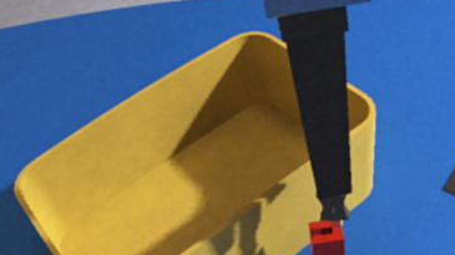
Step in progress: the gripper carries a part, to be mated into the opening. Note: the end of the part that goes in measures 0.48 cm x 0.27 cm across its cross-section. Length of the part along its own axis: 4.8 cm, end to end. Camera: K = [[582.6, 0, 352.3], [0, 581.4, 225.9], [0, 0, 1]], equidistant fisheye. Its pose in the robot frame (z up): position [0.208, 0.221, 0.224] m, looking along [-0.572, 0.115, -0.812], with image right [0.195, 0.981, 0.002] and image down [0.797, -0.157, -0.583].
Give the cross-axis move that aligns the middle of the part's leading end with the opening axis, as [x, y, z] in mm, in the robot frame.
[-0.1, -4.2, 0.0]
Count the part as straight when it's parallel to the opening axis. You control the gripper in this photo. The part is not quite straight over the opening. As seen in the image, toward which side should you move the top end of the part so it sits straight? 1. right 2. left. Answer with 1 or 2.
1
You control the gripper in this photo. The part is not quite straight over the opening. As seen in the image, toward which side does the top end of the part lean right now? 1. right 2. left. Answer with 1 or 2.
2
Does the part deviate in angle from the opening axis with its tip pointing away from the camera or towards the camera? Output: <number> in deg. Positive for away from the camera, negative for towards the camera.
-8
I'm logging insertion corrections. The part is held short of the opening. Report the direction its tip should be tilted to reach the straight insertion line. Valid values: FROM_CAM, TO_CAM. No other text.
FROM_CAM
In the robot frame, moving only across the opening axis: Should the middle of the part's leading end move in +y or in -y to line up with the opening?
-y
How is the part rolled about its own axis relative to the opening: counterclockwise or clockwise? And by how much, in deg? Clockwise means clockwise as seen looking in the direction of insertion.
Hard to tell from this view: somewhere between 17° clockwise and 13° counterclockwise. I'd look again from closer, or from another side.
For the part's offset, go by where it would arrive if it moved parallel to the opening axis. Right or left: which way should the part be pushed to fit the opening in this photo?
It should be pushed to the left.
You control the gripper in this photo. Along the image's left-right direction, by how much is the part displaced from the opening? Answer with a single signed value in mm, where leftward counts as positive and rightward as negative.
-4 mm
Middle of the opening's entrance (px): (326, 230)
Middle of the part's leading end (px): (336, 225)
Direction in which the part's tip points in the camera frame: [0.08, 0.68, 0.73]
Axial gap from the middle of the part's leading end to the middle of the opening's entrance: 3 mm
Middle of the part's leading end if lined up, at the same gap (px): (325, 226)
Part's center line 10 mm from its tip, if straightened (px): (336, 210)
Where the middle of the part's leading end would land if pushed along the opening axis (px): (336, 229)
